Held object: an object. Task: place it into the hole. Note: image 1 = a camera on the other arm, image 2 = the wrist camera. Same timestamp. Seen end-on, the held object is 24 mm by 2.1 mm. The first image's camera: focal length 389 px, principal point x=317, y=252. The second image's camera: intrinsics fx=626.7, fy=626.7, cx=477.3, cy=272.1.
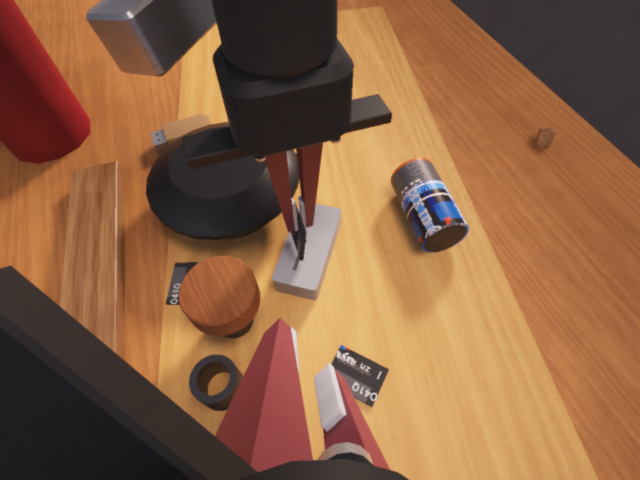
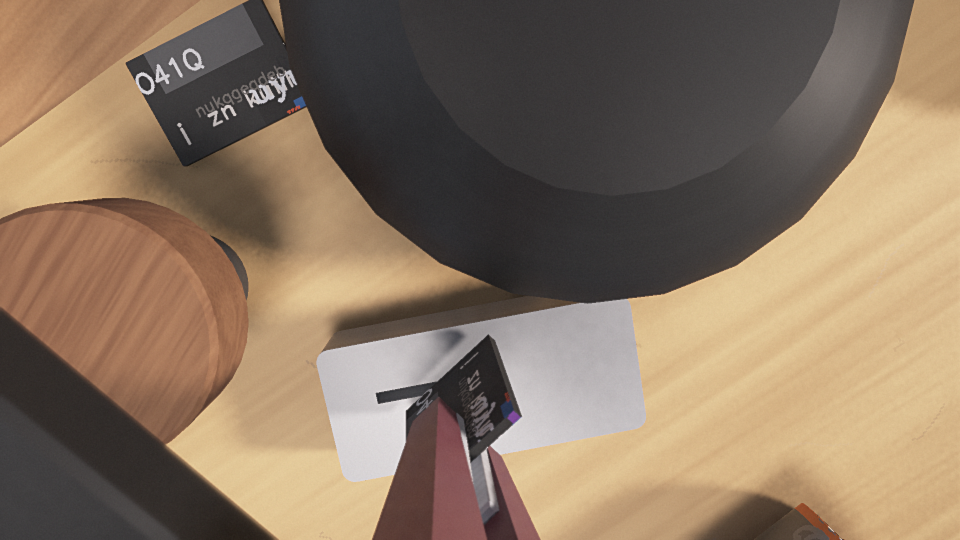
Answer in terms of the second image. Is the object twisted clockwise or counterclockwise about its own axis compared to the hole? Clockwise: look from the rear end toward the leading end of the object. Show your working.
Across its leading end, its midline runs from x=409, y=413 to x=491, y=337
Matched to the hole, that would run from x=393, y=387 to x=506, y=364
So it's rolled about 34° counterclockwise
Answer: Counterclockwise
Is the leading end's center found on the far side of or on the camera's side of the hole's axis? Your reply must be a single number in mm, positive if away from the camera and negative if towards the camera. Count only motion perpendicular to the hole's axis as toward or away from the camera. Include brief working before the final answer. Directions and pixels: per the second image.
The second image: leading end at x=450, y=375, hole at x=433, y=387
The first image: leading end at x=296, y=246, hole at x=299, y=254
Let g be the gap along the axis, d the offset away from the second image's camera, and s the offset to the right in the second image
s ≈ 3.5 mm
In the second image it looks -2.8 mm out along the axis: 0.35 g + 0.94 d - 0.03 s = -2.8
In the first image it looks 5.9 mm out along the axis: 0.53 g - 0.51 d + 0.67 s = 5.9
Solving: g = 2.9 mm, d = -3.9 mm
Answer: -3.9
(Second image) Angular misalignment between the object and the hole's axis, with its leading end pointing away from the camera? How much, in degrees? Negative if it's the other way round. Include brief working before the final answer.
If it were straight, the object would be seen about 19° from end-on
It's seen about 26° from end-on
Its rear end leans 26 - 19 = 7° away from the camera, so its leading end points towards the camera
Answer: -7
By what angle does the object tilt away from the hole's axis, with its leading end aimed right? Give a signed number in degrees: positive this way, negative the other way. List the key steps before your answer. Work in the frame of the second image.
Leading end at x=450, y=375
10 mm back along its center line: x=453, y=398
If it were straight, that would be at x=450, y=393
The difference has a component of 3.7 px right
At about 5.18 px/mm, that's 3.7 / 5.18 = 0.7 mm
Its rear end leans asin(0.7 / 10) = 4° that way, so its leading end points left
Answer: -4
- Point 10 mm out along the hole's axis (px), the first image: x=298, y=246
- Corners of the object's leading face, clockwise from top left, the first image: x=290, y=232, x=293, y=231, x=303, y=260, x=300, y=261
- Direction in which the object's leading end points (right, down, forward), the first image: [-0.09, 0.54, 0.84]
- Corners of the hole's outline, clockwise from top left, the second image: x=375, y=392, x=488, y=371, x=490, y=383, x=377, y=404
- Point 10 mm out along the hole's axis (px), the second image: x=431, y=405
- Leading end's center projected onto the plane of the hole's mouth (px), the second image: x=450, y=371
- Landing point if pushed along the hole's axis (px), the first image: x=297, y=248
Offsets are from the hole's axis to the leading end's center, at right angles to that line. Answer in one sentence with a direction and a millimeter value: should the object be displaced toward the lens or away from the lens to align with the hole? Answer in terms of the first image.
It should be displaced 5.1 mm toward the lens.
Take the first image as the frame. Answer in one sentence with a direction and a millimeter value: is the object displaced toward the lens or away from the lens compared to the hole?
It is displaced 5.1 mm away from the lens.
